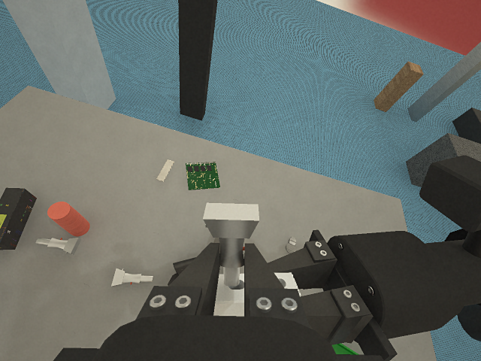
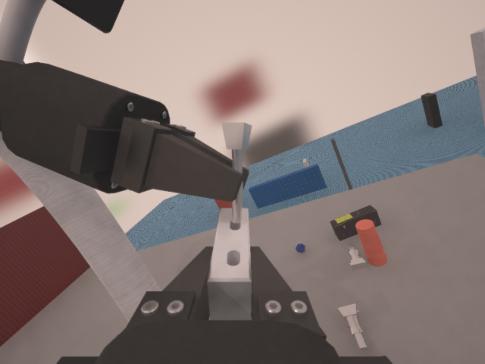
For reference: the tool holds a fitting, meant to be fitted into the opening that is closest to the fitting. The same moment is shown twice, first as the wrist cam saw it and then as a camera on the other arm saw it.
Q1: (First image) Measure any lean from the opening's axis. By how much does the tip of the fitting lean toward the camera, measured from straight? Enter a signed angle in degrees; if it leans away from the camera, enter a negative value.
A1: -4°

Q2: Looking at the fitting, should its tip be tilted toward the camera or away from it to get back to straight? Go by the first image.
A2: toward

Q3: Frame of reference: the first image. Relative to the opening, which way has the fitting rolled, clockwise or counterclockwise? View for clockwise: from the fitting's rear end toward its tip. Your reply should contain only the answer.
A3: clockwise

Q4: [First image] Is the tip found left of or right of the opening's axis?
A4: left

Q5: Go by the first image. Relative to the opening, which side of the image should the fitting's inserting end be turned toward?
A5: Left

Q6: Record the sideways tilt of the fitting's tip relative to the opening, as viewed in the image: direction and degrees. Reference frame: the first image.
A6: Right, 11°

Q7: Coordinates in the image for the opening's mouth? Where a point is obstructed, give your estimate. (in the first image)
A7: x=236, y=284

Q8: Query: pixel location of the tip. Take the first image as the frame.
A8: x=231, y=282

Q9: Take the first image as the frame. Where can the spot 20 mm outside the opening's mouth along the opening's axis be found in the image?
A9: x=243, y=264

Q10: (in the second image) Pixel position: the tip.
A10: x=236, y=220

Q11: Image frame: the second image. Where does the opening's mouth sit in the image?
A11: x=235, y=224

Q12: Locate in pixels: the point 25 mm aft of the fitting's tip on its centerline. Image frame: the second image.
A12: x=237, y=180

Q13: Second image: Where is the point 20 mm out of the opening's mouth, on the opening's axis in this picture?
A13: x=234, y=194

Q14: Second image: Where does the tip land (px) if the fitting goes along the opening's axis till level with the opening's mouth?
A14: x=236, y=222

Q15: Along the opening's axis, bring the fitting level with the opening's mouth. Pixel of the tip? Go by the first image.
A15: x=231, y=283

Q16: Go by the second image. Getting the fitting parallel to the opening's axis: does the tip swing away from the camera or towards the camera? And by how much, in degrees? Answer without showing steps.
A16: 11° away

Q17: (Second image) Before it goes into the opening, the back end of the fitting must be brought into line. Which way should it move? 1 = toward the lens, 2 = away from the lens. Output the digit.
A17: 1
